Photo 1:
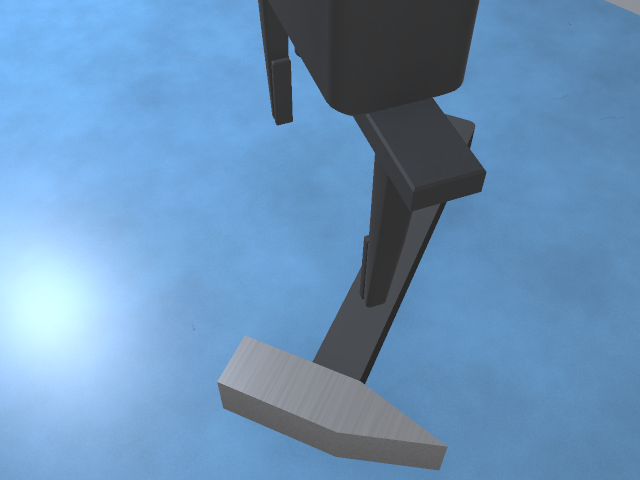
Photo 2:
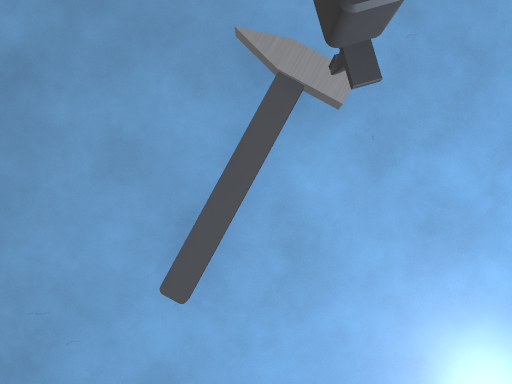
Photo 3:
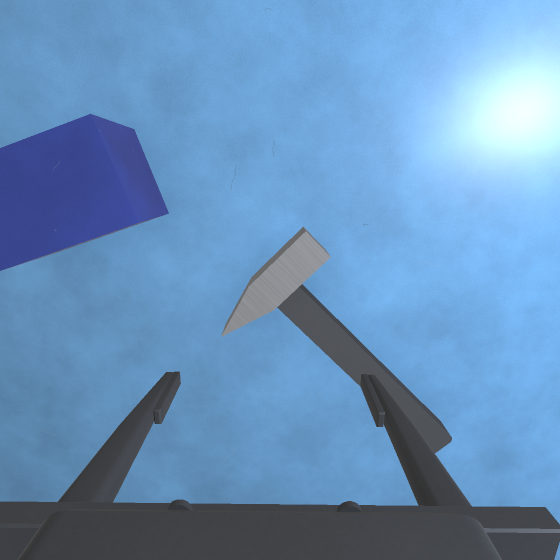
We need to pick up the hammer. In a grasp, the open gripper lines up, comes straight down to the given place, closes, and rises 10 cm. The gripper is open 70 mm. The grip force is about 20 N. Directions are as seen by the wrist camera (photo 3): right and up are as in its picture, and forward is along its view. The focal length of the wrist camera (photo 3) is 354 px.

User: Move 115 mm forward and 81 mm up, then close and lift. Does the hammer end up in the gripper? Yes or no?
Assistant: No
